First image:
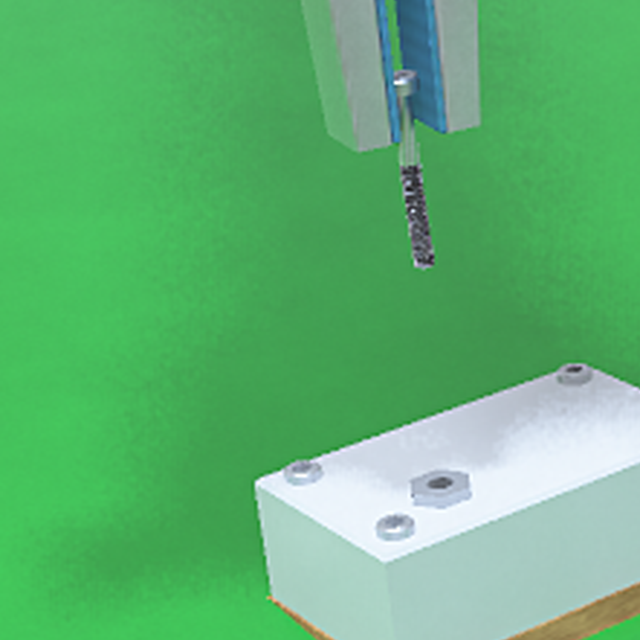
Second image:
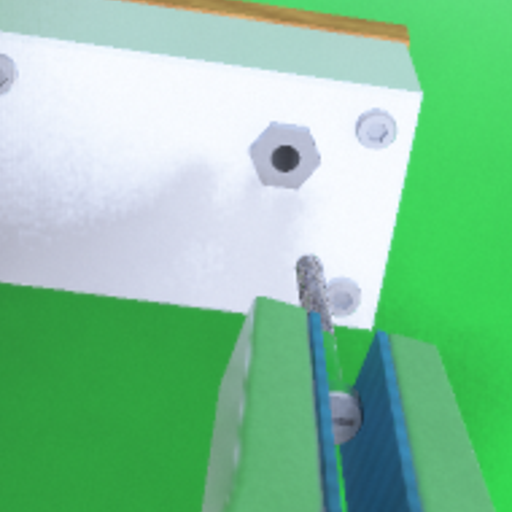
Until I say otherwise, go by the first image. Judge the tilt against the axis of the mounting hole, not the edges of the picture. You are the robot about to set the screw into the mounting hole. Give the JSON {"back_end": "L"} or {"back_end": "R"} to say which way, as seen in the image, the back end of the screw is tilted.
{"back_end": "L"}

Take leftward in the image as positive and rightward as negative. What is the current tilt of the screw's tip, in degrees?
-2°

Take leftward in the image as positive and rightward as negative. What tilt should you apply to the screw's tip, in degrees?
2°

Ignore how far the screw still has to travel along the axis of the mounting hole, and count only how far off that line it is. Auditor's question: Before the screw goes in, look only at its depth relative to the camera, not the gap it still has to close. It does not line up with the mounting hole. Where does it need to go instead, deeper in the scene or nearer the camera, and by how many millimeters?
Deeper in the scene, 4 mm

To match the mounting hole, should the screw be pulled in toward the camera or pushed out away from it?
Pushed out

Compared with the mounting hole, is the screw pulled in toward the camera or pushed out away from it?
Pulled in

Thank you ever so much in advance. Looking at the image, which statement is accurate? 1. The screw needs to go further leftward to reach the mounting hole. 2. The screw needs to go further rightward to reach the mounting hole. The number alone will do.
1
